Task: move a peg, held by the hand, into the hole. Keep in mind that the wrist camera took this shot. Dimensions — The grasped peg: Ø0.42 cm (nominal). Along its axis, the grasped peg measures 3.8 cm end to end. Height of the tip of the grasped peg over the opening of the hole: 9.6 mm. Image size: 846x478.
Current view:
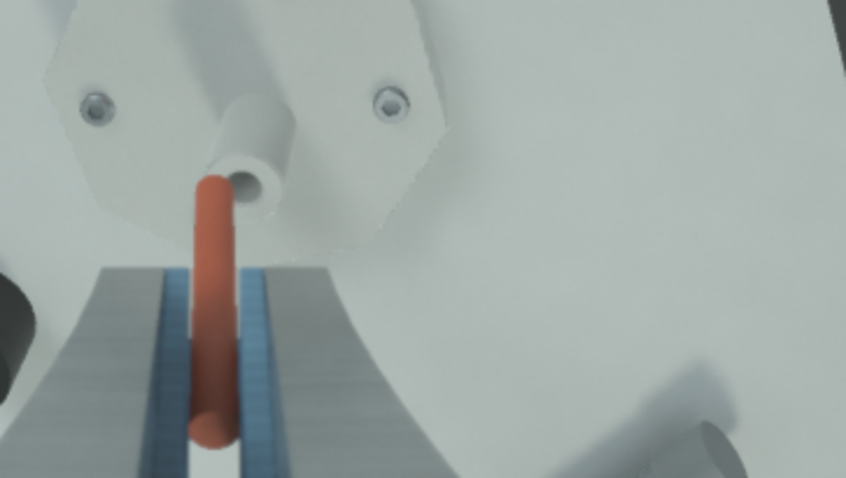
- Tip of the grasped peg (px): (214, 191)
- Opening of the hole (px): (242, 189)
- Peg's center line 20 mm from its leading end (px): (214, 299)
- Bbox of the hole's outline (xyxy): [224, 172, 261, 205]
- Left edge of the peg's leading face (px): (195, 187)
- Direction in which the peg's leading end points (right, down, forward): [0.00, -0.54, 0.84]
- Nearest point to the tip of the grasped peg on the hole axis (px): (231, 232)
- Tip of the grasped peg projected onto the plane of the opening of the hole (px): (227, 149)
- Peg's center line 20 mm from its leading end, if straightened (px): (180, 299)

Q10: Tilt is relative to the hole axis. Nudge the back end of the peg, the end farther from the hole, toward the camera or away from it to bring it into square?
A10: Away from it

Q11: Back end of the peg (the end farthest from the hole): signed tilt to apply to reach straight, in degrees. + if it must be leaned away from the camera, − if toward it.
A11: 2.7°

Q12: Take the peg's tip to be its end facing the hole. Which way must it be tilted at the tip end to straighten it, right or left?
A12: right

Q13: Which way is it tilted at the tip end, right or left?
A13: left

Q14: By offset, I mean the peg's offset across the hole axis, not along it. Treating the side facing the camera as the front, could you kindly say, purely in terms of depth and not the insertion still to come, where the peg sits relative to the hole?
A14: In front of it

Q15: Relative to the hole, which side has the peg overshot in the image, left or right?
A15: Left

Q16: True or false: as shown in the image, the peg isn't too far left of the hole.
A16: False
